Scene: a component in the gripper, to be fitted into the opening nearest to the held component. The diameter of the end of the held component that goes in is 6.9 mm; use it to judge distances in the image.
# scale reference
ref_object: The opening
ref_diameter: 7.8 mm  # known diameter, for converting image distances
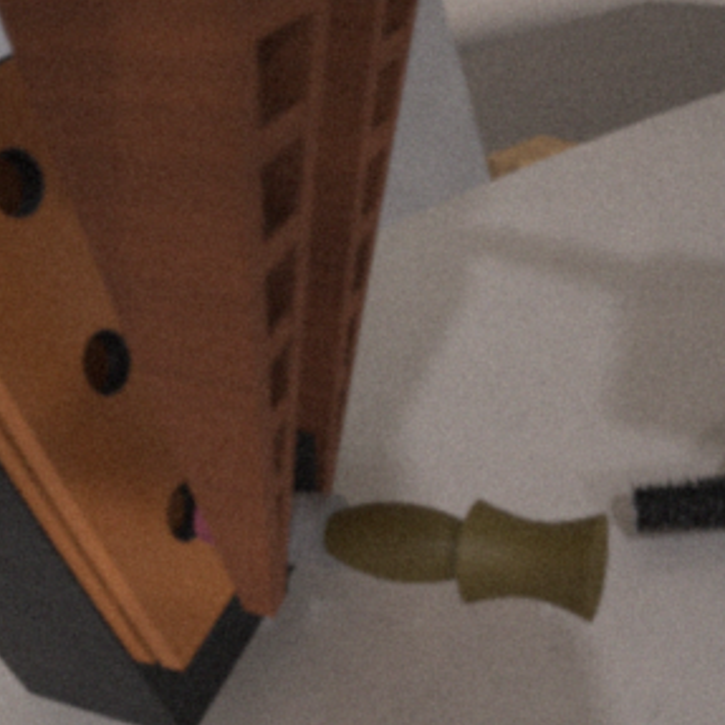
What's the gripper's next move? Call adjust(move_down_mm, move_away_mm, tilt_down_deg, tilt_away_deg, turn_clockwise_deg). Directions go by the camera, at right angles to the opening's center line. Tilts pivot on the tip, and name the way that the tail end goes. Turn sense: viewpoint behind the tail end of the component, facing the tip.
adjust(-0.4, 2.2, -2, -2, 0)
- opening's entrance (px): (187, 512)
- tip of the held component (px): (209, 517)
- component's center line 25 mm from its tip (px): (381, 539)
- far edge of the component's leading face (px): (224, 518)
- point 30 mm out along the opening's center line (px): (381, 528)
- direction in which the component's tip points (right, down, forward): [-0.88, -0.12, 0.46]
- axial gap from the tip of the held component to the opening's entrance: 5.8 mm
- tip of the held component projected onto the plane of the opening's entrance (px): (176, 514)
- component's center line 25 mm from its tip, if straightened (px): (378, 531)
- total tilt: 3°
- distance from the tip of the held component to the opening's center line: 2.2 mm
